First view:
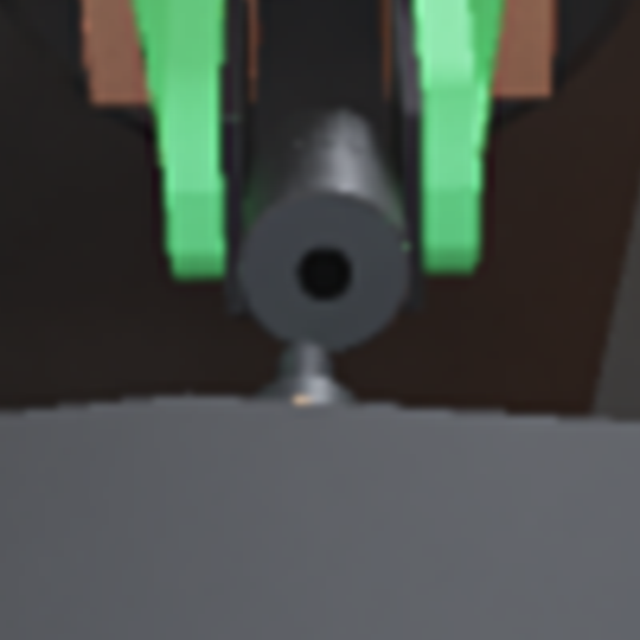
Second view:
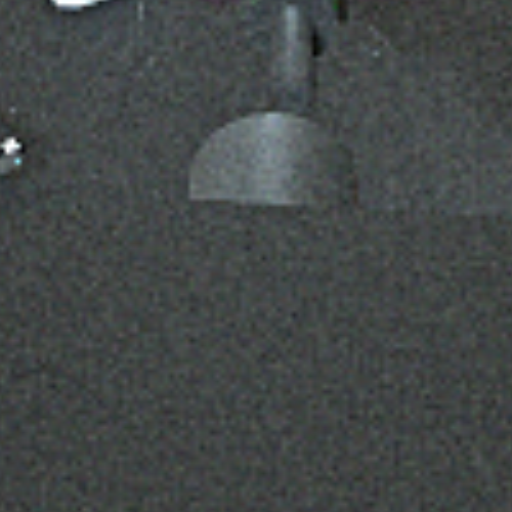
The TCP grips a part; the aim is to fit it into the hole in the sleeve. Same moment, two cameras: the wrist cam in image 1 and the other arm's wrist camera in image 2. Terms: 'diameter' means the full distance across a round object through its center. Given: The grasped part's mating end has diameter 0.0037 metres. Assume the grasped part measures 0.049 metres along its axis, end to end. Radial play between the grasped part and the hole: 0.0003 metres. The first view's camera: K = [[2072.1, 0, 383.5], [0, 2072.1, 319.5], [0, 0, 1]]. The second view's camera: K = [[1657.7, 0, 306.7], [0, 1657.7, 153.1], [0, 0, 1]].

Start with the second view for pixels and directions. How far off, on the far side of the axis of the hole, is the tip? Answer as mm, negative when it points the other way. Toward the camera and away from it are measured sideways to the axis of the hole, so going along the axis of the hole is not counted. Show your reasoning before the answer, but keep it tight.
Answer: The second view: tip at (292, 99), hole at (273, 179)
The first view: tip at (304, 365), hole at (324, 273)
Let g be the gap along the axis, d the offset away from the second view's camera, and s the offset to the right in the second view
s ≈ 1.5 mm
In the second view it looks 6.8 mm out along the axis: 0.59 g - 0.81 d + 0.01 s = 6.8
In the first view it looks 6.2 mm out along the axis: 0.33 g + 0.94 d + 0.02 s = 6.2
Solving: g = 13.8 mm, d = 1.7 mm
Final answer: +1.7
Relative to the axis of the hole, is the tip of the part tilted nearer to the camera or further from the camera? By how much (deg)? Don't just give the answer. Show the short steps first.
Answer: Tip at (292, 99)
10 mm back along its center line: (292, 36)
If it were straight, that would be at (291, 36)
The difference has a component of 0.2 px nearer to the camera
At about 9.68 px/mm, that's 0.2 / 9.68 = 0.0 mm
Its tail end leans asin(0.0 / 10) = 0° that way
Final answer: 0°
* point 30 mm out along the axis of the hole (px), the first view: (327, 437)
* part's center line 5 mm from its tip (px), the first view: (304, 393)
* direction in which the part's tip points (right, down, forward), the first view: [-0.03, -0.35, 0.94]
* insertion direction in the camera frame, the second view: [0.01, 0.58, -0.82]
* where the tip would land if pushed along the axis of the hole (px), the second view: (293, 197)
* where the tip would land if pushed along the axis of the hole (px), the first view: (304, 296)
